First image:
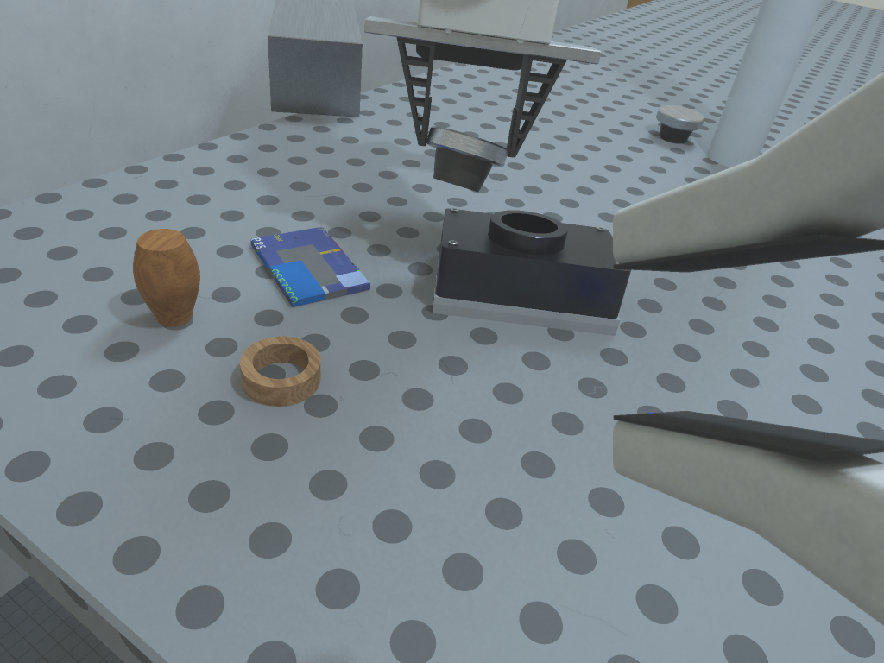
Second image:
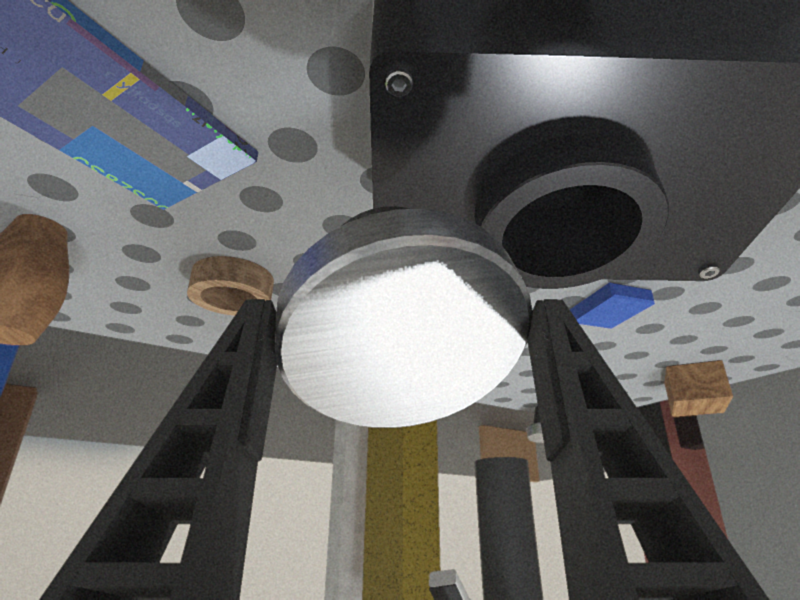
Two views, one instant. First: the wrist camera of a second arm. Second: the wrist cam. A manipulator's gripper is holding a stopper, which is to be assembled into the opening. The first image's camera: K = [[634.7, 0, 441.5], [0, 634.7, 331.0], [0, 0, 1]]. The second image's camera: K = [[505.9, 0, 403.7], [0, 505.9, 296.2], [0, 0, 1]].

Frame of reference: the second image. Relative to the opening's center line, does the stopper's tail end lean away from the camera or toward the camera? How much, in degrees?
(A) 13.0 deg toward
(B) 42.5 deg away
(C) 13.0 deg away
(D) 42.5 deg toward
A
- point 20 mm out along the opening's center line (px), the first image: x=536, y=186
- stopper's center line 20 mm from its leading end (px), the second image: x=404, y=329
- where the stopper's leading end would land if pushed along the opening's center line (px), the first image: x=452, y=209
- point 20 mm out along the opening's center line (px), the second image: x=588, y=309
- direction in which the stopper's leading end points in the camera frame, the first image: [-0.29, 0.93, 0.22]
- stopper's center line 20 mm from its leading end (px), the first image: x=467, y=147

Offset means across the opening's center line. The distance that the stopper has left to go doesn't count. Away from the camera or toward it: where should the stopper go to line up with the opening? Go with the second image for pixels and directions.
Away from it

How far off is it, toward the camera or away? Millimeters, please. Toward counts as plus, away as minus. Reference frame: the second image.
+15 mm

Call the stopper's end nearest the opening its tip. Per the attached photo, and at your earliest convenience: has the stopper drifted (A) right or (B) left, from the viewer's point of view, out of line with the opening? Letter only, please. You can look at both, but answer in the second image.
B
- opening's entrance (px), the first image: x=529, y=223
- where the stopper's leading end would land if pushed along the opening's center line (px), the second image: x=388, y=213

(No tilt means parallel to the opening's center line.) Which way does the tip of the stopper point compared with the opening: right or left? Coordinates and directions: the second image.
Left

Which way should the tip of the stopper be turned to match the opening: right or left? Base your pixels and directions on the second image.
Right
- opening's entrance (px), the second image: x=570, y=236
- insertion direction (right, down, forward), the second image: [0.00, -0.82, 0.58]
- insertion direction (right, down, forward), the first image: [-0.12, 0.87, 0.48]
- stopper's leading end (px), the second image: x=386, y=261
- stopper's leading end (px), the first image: x=456, y=185

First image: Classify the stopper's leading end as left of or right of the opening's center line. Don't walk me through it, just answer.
left
